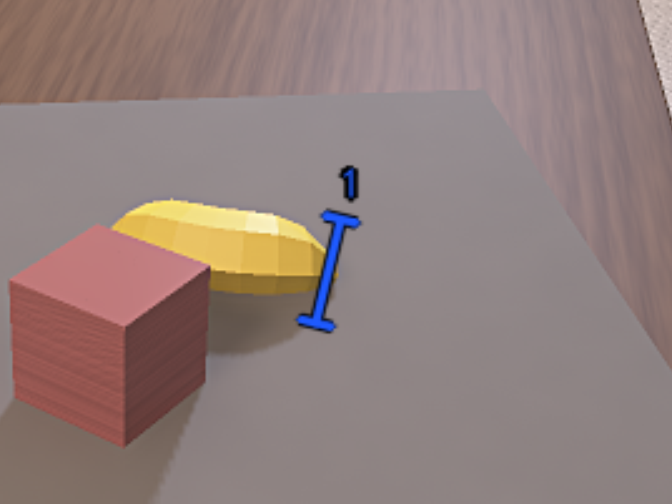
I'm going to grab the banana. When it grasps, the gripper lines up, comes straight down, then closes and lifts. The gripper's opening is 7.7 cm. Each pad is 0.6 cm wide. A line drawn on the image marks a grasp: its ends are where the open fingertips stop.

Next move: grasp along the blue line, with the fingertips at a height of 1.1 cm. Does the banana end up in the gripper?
No
